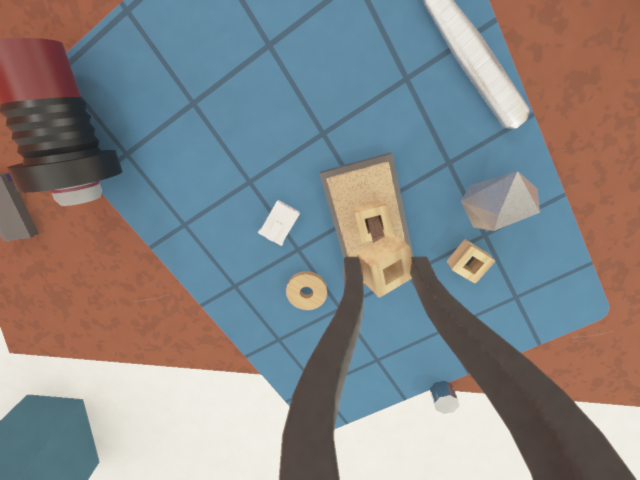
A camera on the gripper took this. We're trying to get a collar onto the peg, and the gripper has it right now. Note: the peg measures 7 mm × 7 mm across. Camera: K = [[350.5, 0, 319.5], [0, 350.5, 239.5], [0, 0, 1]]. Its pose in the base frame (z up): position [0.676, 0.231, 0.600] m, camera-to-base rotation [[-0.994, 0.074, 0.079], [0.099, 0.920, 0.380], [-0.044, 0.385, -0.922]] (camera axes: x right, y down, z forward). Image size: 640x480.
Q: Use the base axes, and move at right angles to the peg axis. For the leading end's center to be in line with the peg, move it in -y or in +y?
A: +y
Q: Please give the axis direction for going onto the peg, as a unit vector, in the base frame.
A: [0.00, 0.00, -1.00]
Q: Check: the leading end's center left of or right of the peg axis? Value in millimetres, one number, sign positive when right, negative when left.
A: -2.9
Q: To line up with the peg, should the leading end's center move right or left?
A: right
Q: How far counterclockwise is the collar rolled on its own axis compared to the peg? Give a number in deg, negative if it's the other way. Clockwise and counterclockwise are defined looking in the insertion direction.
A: 2
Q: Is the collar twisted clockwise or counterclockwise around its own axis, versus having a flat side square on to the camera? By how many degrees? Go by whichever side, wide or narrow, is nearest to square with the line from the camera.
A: clockwise, 26 degrees
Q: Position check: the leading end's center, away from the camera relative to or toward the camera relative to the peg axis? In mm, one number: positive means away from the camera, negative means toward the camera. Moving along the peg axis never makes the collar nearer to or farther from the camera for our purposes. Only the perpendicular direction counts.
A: -2.2
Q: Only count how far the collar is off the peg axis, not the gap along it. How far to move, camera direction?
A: 2.2 mm away from the camera.
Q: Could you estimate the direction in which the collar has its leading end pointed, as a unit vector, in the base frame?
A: [0.46, -0.17, -0.87]
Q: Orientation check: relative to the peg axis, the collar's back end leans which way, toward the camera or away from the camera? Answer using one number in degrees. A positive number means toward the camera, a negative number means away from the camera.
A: -17
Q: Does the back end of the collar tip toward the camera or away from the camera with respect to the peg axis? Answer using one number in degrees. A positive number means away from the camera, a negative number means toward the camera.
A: 17
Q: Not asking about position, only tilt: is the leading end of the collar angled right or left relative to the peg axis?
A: left
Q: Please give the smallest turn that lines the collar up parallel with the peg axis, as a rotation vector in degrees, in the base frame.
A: [10, 27, 0]
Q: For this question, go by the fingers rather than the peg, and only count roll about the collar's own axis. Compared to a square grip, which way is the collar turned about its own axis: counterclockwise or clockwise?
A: counterclockwise
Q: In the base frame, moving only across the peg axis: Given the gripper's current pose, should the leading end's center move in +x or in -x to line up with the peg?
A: -x
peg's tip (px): (379, 242)
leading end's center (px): (377, 258)
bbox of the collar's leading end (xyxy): [355, 232, 397, 282]
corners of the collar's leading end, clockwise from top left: (355, 252), (392, 232), (397, 263), (364, 282)
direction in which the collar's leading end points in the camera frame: [-0.43, -0.46, 0.77]
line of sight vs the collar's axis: 48 degrees
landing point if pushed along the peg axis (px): (373, 240)
